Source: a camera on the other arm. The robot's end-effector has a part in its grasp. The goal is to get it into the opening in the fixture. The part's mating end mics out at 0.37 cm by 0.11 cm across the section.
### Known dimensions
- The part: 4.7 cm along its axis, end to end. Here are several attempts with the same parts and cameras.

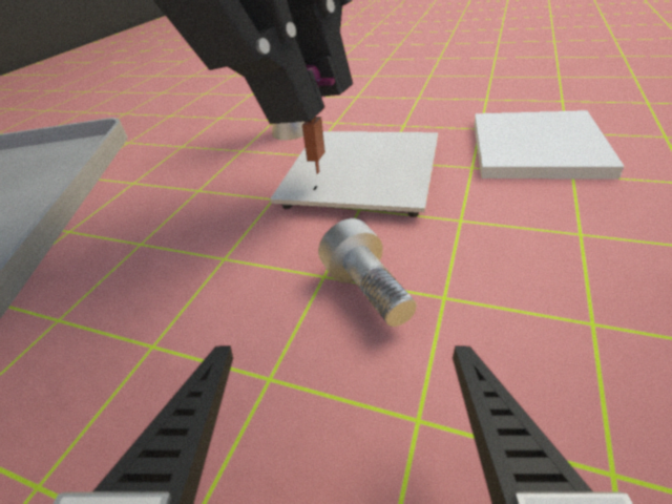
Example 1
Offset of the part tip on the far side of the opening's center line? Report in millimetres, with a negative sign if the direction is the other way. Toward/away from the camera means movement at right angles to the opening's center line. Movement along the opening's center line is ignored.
-1

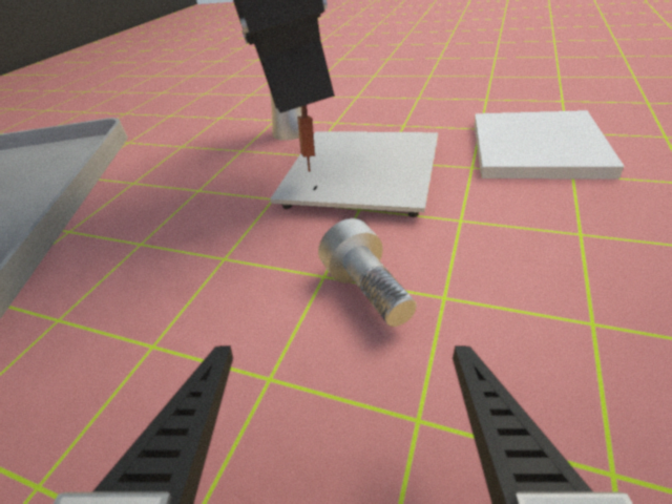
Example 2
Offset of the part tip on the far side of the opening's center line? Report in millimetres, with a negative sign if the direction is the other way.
1

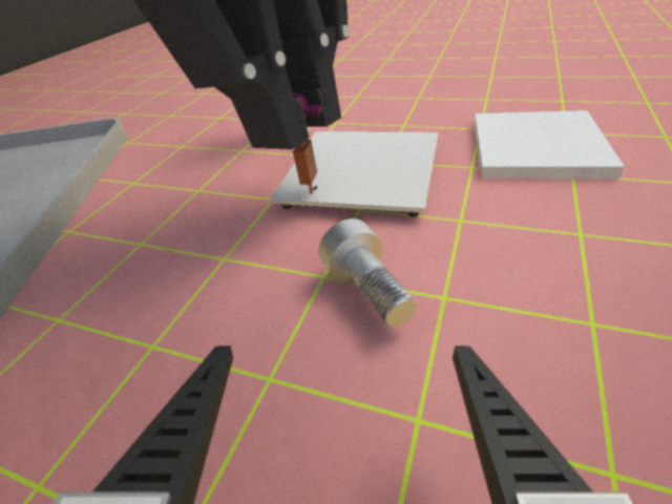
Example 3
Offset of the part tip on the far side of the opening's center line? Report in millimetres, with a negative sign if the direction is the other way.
-4

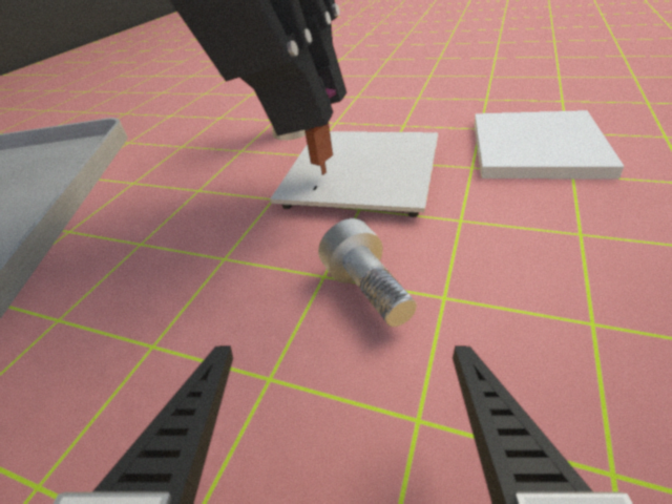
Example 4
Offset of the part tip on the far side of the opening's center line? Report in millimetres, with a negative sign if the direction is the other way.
6

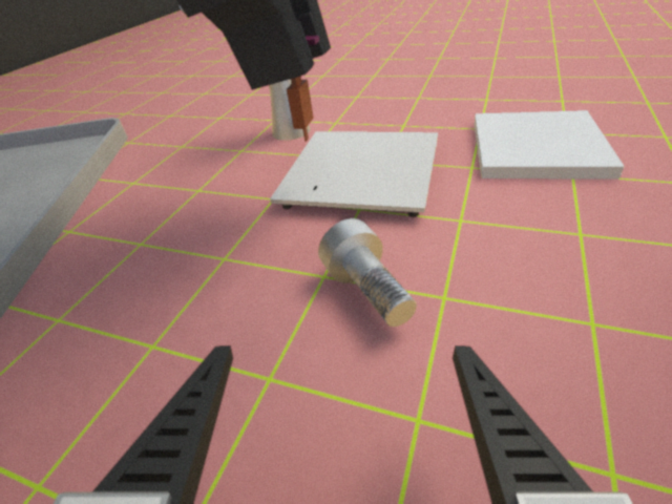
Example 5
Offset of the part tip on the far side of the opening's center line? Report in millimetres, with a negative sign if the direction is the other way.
0

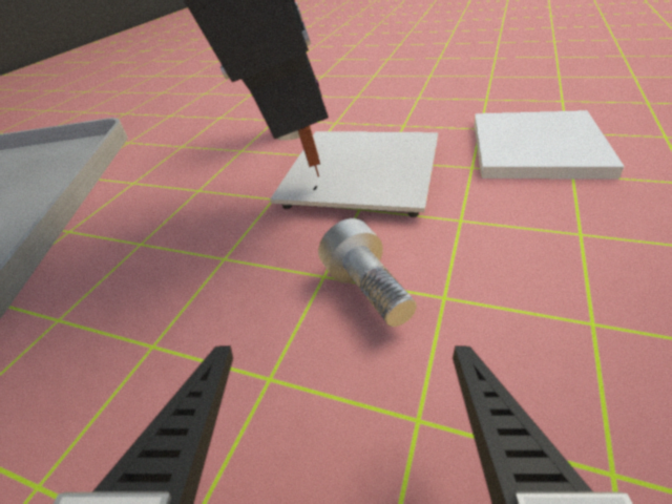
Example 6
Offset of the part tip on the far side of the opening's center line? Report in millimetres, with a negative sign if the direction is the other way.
-1

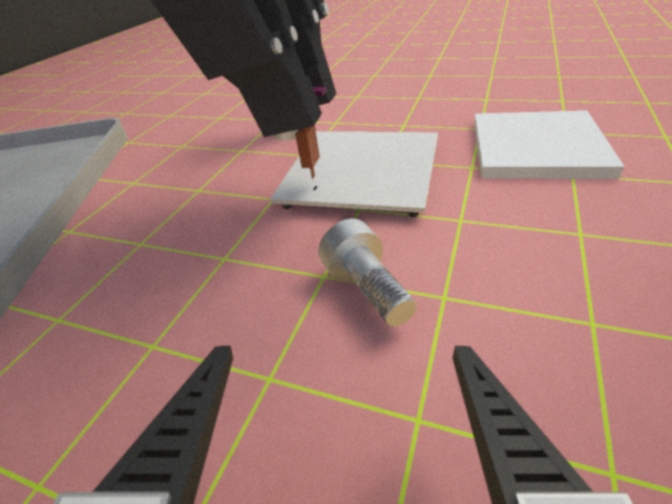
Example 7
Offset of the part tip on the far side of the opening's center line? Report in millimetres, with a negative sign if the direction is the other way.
0

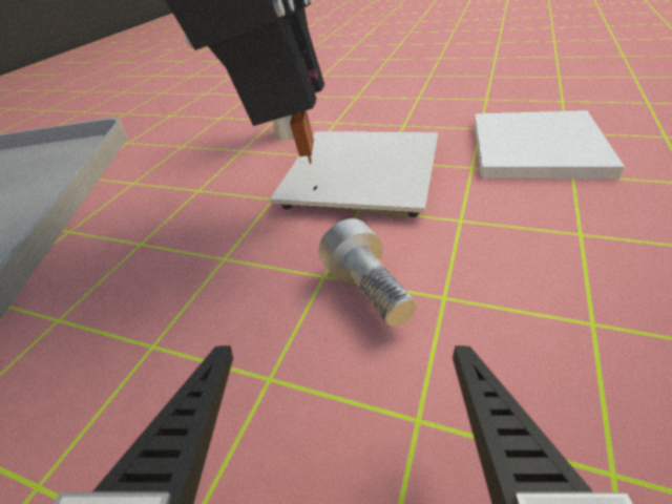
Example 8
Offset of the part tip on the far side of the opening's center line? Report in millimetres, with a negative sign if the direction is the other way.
-3
